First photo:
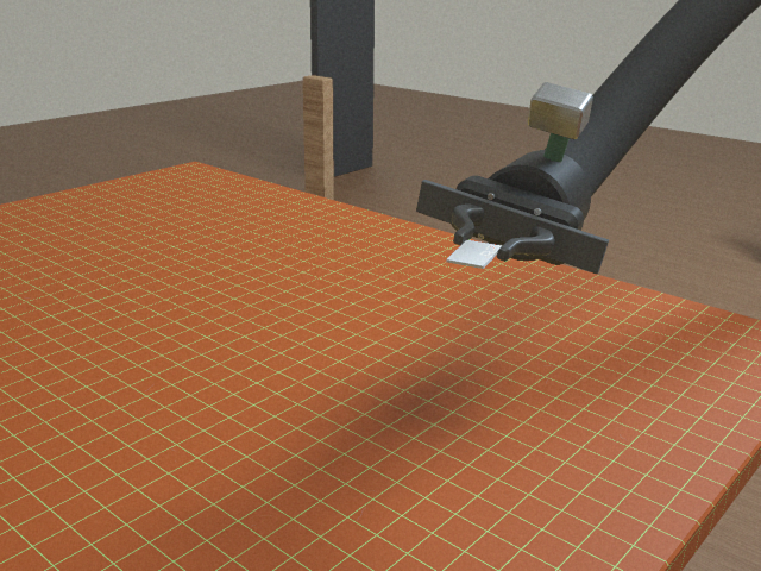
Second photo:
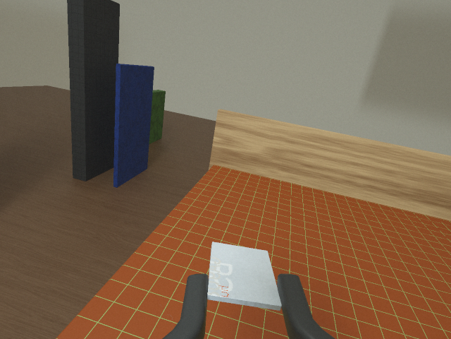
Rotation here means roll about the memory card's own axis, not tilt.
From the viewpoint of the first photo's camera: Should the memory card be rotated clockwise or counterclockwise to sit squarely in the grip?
clockwise
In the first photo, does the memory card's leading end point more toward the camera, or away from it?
toward
